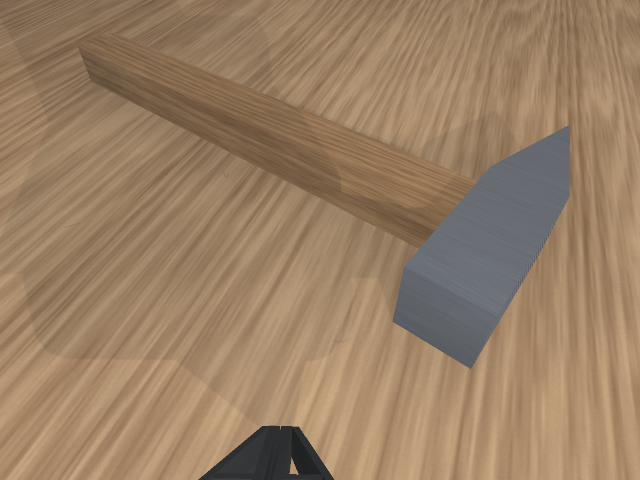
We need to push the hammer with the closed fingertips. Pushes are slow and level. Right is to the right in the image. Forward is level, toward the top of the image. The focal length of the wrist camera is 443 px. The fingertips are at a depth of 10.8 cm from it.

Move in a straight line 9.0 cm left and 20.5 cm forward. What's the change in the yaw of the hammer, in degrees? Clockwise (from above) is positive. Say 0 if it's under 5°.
7
